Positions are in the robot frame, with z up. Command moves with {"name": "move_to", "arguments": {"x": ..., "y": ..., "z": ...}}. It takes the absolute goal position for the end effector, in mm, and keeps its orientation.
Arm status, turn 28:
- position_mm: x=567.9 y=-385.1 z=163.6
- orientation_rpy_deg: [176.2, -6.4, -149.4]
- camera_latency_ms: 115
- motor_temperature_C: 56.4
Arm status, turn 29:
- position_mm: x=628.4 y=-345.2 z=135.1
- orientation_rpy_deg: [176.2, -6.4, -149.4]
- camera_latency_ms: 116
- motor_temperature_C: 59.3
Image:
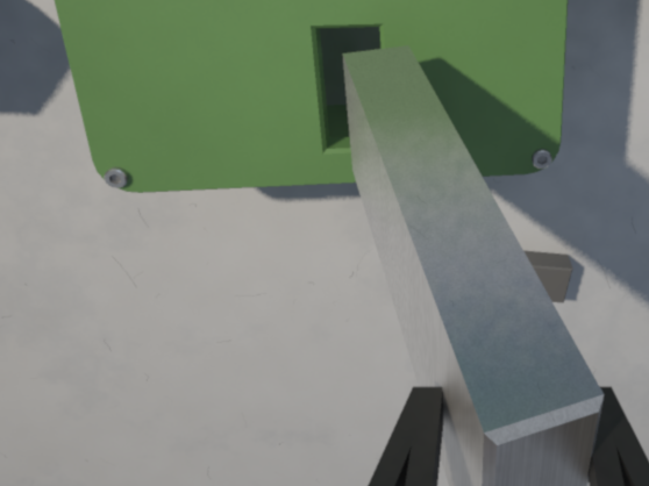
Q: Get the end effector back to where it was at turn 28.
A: {"name": "move_to", "arguments": {"x": 567.9, "y": -385.1, "z": 163.6}}
